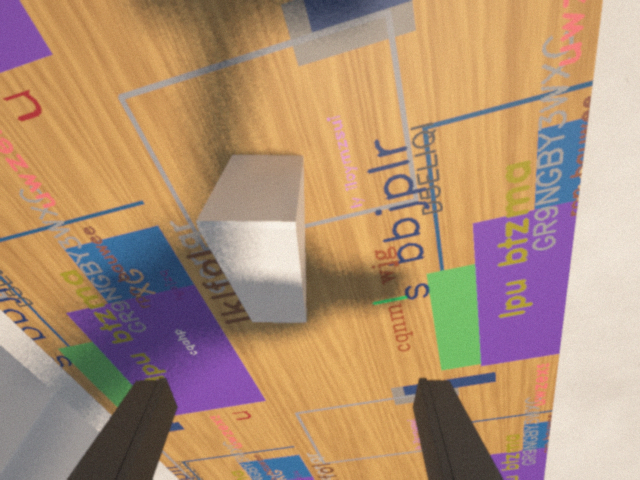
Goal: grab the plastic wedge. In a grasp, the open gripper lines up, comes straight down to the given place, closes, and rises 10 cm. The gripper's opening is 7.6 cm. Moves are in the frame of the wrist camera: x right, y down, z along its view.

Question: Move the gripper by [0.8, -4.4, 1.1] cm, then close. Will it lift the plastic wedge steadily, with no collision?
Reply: Yes.

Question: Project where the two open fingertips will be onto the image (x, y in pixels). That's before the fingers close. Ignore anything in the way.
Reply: [209, 251] and [430, 250]

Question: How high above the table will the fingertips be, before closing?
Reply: 1.7 cm

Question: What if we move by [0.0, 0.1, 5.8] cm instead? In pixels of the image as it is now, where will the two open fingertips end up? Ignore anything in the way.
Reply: [222, 343] and [383, 343]

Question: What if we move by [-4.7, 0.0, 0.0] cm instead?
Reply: [26, 391] and [266, 391]

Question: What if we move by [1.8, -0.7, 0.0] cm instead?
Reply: [231, 371] and [473, 370]
